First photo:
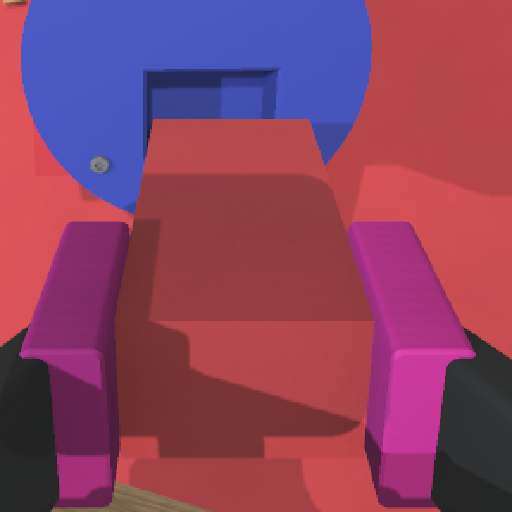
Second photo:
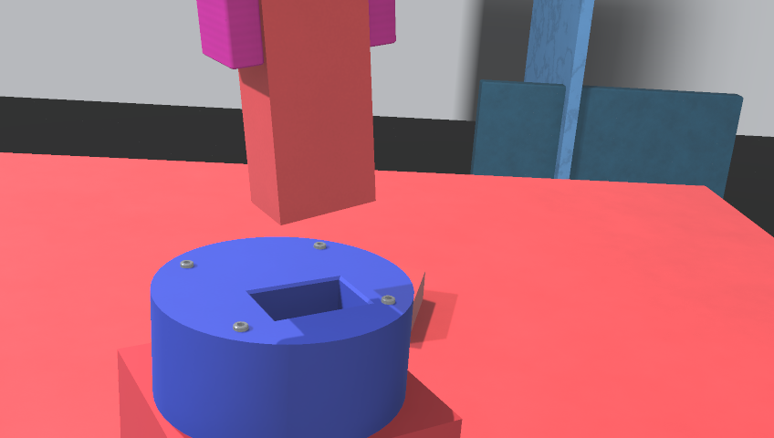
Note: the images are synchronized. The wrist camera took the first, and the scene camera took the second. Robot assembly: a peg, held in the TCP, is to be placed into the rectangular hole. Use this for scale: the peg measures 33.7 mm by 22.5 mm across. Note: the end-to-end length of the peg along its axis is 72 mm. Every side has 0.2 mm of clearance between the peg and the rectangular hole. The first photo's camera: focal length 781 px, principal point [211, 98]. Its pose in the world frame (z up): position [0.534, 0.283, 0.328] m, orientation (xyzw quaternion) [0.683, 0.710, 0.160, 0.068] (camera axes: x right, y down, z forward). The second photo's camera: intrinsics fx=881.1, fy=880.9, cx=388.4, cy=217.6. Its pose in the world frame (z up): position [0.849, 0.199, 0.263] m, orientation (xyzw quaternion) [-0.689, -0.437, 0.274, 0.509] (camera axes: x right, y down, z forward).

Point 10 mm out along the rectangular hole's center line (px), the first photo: [217, 127]
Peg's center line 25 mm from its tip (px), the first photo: [233, 221]
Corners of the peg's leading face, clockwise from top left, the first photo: [153, 119], [309, 119], [305, 212], [155, 212]
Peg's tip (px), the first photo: [230, 166]
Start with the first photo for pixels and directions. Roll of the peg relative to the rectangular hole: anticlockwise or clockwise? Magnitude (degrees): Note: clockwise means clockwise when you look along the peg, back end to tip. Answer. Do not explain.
Anticlockwise, 1°
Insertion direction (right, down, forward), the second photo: [-0.07, 0.94, 0.33]
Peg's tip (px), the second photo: [313, 201]
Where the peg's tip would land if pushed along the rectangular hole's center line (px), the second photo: [309, 297]
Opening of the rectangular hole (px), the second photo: [309, 297]
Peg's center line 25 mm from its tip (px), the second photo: [308, 127]
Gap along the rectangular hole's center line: 3.39 cm
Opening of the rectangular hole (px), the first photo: [212, 114]
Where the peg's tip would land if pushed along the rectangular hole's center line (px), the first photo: [212, 114]
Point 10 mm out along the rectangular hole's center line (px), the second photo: [310, 269]
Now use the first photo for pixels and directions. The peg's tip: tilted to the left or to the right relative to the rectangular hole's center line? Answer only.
Right
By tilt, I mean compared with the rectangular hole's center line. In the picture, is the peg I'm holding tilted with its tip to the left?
No
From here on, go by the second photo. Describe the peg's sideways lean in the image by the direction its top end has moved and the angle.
Left, 6°
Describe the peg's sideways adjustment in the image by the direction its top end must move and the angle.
Right, 6°
